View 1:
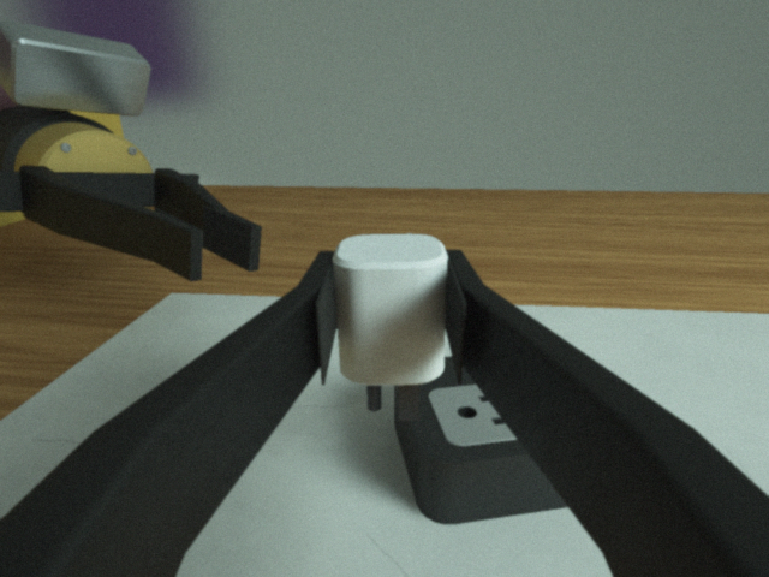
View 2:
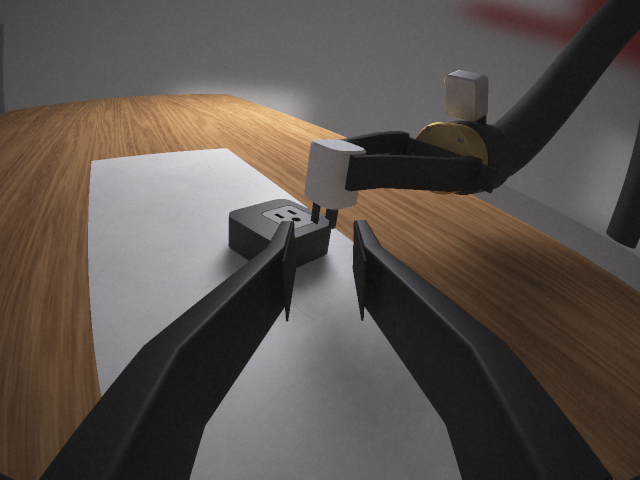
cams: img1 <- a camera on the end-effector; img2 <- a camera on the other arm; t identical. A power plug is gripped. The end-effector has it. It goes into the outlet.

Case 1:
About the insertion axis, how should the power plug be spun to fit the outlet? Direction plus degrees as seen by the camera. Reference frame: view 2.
CCW 10°

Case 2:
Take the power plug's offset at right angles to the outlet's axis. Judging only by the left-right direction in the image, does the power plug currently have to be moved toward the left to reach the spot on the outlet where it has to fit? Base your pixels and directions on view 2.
Yes

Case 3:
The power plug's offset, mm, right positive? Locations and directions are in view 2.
25.5 mm

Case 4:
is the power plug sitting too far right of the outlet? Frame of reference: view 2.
yes

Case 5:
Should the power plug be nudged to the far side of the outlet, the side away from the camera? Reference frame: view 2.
Yes

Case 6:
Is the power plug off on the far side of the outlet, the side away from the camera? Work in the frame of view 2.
No
